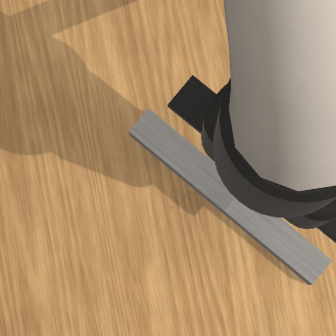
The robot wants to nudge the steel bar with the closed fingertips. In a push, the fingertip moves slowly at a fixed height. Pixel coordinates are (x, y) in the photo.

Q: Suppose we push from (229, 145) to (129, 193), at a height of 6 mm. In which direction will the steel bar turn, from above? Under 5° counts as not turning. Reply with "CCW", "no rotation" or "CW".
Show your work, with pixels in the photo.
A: In the photo, it goes mostly left.
The center of mass is at (229, 197).
The push's line passes above the center of mass.
Pushing left, above the center of mass, turns it counterclockwise.
Answer: CCW
